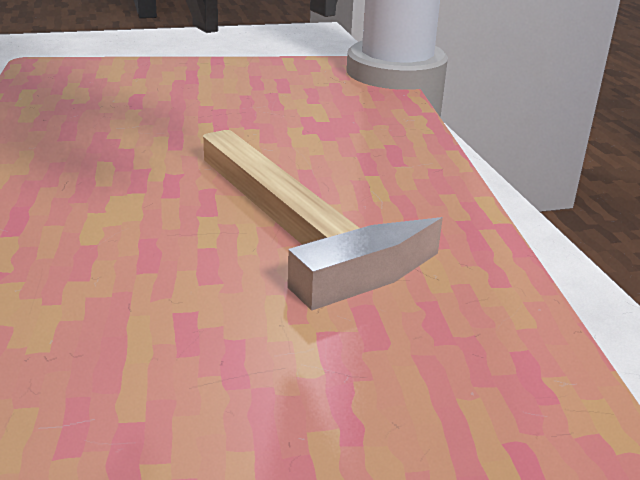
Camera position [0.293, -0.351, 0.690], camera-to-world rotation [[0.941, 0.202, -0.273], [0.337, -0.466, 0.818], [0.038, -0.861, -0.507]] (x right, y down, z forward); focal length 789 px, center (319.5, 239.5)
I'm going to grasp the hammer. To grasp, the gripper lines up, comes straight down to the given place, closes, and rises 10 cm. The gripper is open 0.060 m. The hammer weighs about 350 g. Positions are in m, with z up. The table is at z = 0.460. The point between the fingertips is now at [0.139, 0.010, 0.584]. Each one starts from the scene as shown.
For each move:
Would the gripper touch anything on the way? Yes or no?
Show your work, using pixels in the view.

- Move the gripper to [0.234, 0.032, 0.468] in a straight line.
Path of the gripper's tip: [266, 20] to [436, 239]
Height above the table: 0.124 m to 0.008 m
After 0.132 m, a finger hits the hammer at [371, 235].
Answer: Yes

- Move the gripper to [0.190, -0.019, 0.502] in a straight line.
Path of the gripper's tip: [266, 20] to [335, 212]
Height above the table: 0.124 m to 0.042 m
Nothing is in the way.
Answer: No

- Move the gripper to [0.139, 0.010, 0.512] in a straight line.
Path of the gripper's tip: [266, 20] to [265, 154]
Height above the table: 0.124 m to 0.052 m
Nothing is in the way.
Answer: No

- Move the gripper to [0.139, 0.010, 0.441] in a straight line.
Path of the gripper's tip: [266, 20] to [265, 265]
Height above the table: 0.124 m to -0.019 m
After 0.108 m, a finger hits the hammer at [317, 203].
Answer: Yes

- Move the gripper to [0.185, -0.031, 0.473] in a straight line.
Path of the gripper's tip: [266, 20] to [317, 270]
Height above the table: 0.124 m to 0.013 m
After 0.117 m, a finger hits the hammer at [377, 237].
Answer: Yes
